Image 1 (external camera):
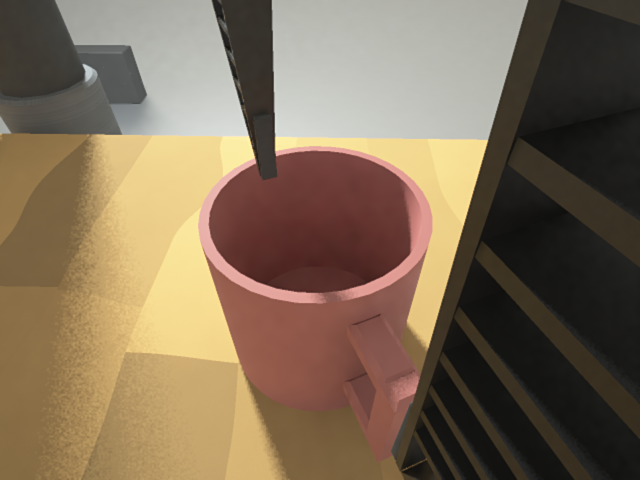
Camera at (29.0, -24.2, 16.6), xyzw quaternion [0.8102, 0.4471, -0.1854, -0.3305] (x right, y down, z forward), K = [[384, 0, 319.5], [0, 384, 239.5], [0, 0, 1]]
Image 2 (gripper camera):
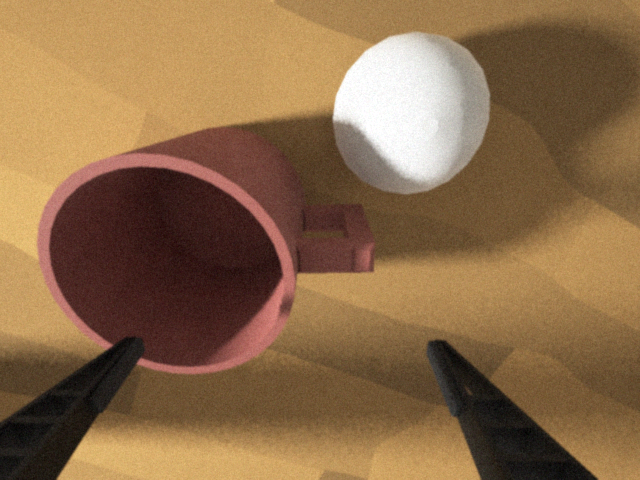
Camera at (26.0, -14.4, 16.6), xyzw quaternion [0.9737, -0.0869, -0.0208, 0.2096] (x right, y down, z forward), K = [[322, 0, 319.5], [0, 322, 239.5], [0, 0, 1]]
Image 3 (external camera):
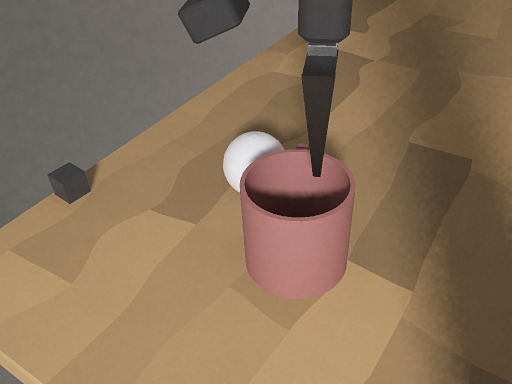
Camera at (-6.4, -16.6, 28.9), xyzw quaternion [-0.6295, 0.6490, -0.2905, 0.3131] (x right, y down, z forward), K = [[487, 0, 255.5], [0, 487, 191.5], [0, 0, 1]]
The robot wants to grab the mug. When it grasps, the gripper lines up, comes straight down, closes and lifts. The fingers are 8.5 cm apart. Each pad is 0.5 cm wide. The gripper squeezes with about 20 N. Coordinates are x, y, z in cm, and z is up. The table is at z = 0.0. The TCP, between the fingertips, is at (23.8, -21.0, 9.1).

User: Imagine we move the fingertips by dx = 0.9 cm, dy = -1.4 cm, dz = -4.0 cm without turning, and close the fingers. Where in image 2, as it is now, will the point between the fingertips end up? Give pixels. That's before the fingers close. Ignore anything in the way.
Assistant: (323, 301)

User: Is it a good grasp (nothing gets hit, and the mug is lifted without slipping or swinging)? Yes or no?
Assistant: Yes
